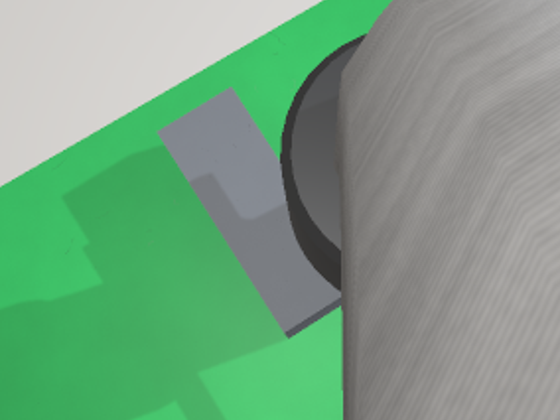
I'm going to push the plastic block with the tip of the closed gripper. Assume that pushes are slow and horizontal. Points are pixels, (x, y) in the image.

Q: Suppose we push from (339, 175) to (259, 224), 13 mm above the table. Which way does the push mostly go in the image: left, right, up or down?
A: left

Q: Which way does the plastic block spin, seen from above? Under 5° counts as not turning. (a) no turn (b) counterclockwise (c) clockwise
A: a
